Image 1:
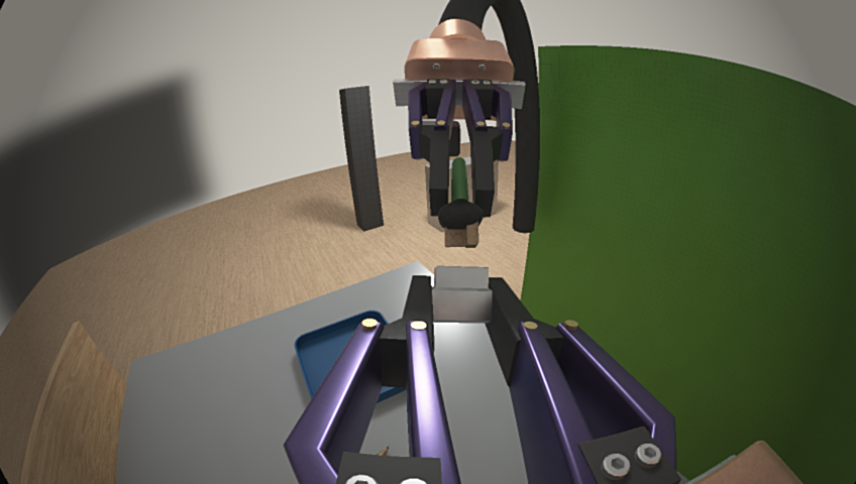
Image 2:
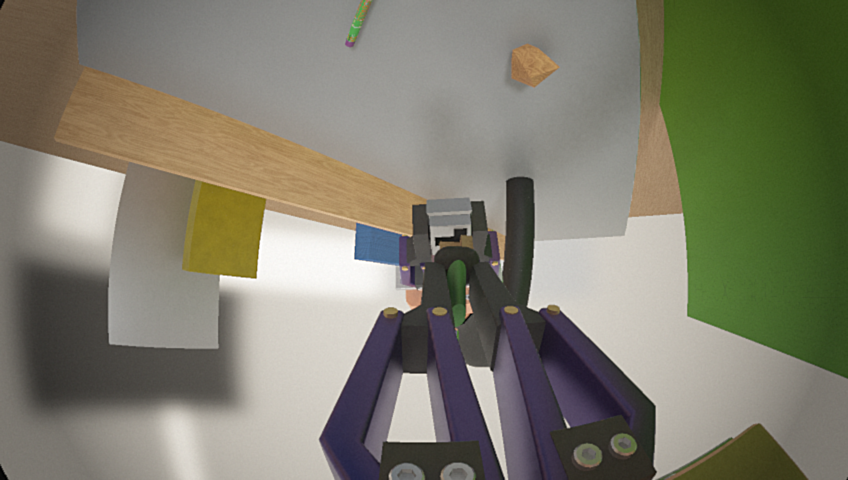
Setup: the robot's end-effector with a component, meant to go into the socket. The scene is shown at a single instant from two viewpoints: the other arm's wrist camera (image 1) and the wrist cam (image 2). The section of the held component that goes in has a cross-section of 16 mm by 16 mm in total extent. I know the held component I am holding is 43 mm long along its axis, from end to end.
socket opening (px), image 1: [459, 267]
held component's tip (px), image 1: [461, 246]
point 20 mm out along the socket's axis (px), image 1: [460, 225]
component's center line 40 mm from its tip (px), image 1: [458, 169]
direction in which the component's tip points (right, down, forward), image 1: [0.01, 0.99, -0.14]
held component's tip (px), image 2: [454, 245]
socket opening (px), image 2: [450, 240]
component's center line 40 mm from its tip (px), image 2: [457, 311]
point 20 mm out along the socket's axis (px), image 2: [453, 268]
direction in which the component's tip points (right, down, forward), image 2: [0.03, -0.69, 0.72]
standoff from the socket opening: 10.7 mm
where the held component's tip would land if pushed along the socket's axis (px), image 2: [453, 231]
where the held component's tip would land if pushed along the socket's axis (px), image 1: [460, 268]
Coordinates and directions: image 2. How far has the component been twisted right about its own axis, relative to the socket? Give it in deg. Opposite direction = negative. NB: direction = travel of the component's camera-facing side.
6
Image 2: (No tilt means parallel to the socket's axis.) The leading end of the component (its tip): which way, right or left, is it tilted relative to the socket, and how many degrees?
Right, 2°
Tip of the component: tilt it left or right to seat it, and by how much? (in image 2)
Left by 2°
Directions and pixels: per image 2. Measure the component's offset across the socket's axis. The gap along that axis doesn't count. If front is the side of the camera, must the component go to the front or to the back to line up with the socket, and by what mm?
To the back, 6.9 mm.
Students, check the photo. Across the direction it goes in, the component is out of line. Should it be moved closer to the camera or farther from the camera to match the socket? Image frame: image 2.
Farther
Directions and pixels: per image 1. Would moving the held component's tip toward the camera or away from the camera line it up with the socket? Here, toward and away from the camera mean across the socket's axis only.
toward
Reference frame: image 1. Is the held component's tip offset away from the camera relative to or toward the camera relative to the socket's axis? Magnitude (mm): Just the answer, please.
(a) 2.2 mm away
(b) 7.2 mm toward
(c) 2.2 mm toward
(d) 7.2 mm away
d
